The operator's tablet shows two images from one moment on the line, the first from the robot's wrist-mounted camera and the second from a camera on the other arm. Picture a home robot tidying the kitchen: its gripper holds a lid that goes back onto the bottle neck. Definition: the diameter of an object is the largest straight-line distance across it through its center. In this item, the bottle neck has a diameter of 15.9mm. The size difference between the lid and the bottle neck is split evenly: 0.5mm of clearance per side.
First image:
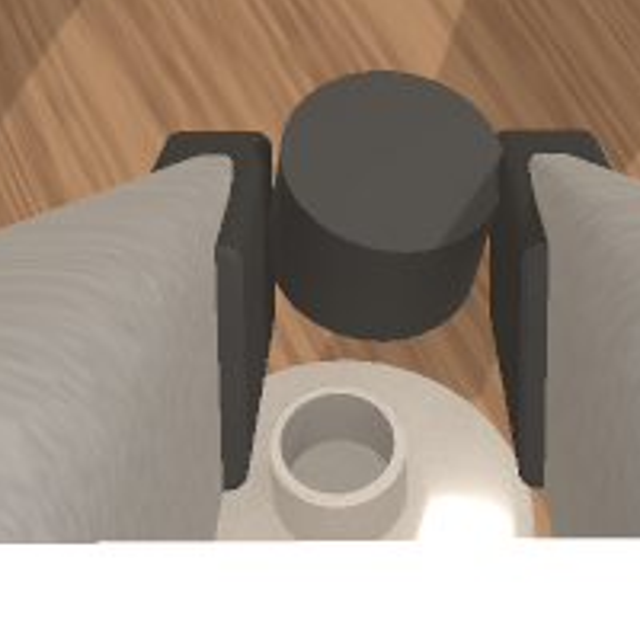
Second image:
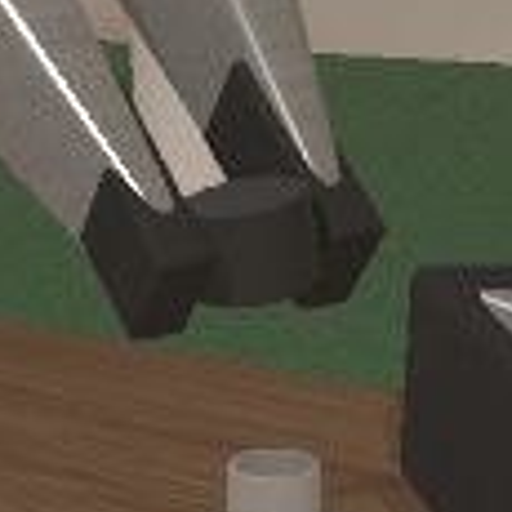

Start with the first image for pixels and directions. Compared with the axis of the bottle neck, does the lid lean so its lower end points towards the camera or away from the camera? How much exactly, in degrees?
Away, 1°
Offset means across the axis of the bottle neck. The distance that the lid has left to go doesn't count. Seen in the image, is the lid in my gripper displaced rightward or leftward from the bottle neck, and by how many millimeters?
Rightward, 4.3 mm
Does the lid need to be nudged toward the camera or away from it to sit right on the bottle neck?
Toward it
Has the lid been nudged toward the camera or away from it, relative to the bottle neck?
Away from it
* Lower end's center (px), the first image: [372, 252]
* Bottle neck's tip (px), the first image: [337, 442]
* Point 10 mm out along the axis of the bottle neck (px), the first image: [335, 398]
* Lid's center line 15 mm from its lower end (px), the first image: [392, 162]
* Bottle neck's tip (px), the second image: [272, 463]
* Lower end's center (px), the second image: [256, 286]
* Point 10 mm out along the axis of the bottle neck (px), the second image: [271, 409]
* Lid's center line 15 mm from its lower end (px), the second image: [244, 200]
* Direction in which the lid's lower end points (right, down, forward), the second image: [0.19, 0.92, 0.33]
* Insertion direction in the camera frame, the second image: [0.07, 0.95, 0.30]
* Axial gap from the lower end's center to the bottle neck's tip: 3.33 cm
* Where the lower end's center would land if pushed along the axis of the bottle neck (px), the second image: [261, 473]
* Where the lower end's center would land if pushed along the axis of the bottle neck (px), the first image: [374, 418]
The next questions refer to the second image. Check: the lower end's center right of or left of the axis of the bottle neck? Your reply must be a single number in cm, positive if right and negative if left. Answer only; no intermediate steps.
-0.21
